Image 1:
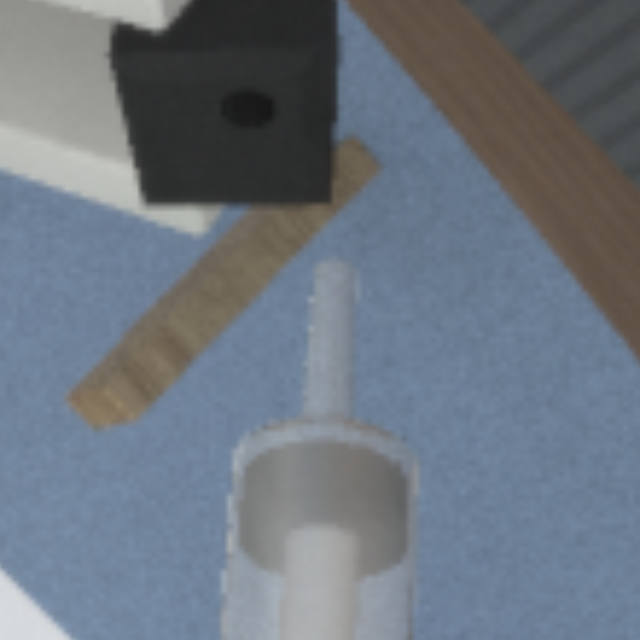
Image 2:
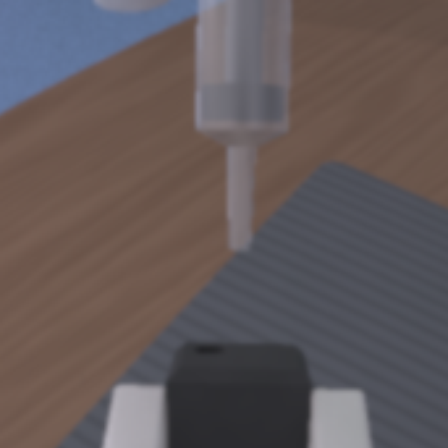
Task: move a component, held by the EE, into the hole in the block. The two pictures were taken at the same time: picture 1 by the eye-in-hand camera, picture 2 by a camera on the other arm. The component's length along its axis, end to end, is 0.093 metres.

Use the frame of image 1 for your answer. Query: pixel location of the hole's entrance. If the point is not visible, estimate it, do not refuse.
[247, 109]

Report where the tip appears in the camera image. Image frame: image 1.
[335, 272]

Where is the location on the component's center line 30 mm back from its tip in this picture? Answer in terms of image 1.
[321, 554]

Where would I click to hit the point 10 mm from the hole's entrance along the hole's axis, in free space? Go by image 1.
[240, 186]

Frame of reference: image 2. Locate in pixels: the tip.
[239, 248]

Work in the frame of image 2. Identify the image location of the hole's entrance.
[209, 349]

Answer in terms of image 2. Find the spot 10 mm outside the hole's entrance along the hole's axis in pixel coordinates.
[209, 292]

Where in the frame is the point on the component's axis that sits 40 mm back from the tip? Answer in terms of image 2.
[244, 25]

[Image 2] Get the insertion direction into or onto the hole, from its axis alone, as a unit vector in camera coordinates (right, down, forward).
[-0.02, 0.95, 0.30]

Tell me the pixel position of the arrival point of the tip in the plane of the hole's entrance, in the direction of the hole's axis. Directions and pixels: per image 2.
[237, 337]

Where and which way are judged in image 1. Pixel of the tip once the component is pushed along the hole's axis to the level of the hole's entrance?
[342, 141]

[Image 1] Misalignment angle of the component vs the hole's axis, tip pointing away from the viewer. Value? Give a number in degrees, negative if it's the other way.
0.0

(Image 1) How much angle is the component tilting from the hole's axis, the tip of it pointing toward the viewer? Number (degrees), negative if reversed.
0.0

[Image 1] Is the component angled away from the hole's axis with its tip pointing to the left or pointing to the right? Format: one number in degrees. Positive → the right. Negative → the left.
0.0

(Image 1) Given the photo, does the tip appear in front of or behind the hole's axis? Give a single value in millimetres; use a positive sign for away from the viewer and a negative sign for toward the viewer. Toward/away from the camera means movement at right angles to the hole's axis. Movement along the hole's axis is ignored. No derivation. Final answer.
3.8

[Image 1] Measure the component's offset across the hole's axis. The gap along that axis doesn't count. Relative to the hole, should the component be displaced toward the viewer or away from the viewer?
Toward the viewer
